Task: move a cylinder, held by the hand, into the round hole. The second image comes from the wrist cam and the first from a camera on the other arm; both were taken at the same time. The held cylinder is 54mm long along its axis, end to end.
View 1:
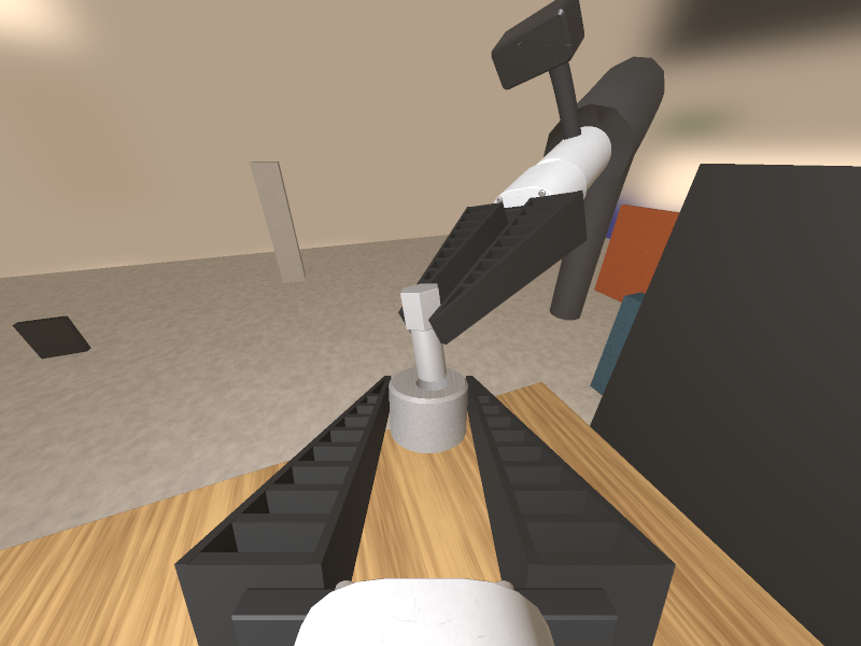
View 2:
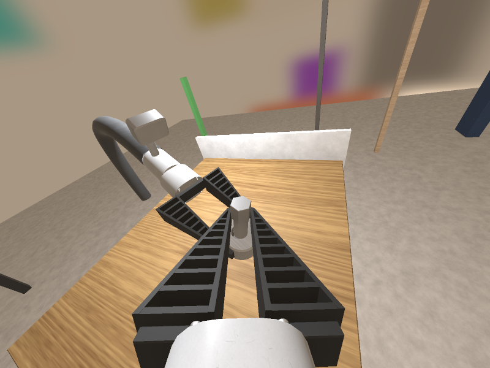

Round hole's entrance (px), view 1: (432, 382)
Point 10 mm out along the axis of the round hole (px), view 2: (238, 228)
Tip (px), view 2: (240, 232)
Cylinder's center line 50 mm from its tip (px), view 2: (240, 205)
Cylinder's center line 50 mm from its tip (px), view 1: (420, 295)
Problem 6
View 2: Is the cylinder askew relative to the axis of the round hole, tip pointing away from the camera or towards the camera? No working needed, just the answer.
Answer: Towards
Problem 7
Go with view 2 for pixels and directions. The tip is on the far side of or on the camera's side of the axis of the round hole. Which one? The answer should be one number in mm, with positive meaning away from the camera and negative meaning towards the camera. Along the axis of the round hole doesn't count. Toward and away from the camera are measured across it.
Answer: -3.2
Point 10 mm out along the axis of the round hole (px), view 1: (432, 367)
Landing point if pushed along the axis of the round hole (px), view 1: (432, 379)
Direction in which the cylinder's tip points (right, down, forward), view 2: [-0.02, 0.77, 0.64]
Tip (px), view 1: (432, 373)
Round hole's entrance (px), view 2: (238, 231)
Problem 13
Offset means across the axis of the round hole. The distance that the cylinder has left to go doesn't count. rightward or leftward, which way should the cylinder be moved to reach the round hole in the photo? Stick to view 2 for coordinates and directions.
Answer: leftward
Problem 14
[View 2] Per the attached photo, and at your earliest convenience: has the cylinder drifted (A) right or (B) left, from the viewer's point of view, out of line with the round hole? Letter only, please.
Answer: A
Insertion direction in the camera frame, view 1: [0.00, 0.97, 0.26]
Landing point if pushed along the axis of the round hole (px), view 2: (240, 233)
